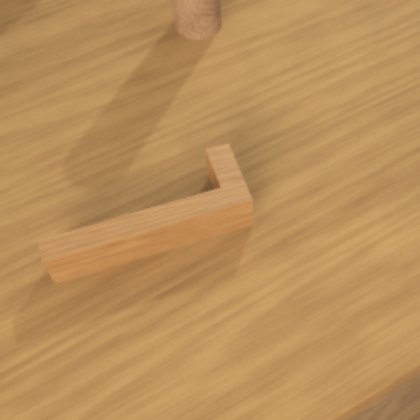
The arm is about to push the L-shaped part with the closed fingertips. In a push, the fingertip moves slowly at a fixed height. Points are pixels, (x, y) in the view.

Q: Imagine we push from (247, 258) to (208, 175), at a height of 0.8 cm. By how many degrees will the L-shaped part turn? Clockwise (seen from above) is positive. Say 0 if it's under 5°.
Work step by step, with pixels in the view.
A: In the view, it goes mostly up.
The center of mass is at (166, 220). Projected to the push's height, it's at (168, 225).
The push's line passes right of the center of mass.
Pushing up, right of the center of mass, turns it counterclockwise.
Answer: -39
